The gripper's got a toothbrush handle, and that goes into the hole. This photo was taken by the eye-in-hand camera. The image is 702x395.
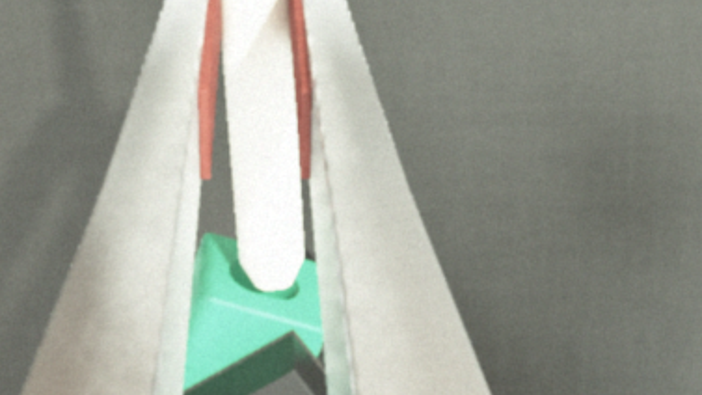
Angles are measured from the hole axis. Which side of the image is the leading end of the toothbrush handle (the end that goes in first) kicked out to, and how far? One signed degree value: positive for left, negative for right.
-21°
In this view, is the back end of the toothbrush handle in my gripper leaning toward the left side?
Yes
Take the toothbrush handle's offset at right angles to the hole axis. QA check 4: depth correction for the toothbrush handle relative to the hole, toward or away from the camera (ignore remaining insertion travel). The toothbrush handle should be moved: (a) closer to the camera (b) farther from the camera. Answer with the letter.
b
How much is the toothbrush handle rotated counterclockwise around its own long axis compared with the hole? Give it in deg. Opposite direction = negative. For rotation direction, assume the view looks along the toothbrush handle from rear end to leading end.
1
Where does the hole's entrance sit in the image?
(264, 278)
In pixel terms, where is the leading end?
(273, 281)
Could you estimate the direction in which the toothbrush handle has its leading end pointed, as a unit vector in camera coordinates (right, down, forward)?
[0.06, 0.94, 0.35]
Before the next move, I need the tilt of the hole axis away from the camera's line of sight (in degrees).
57
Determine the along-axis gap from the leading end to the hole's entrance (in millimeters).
2
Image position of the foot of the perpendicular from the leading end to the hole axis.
(267, 269)
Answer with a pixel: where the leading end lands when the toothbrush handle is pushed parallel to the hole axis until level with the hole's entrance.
(269, 290)
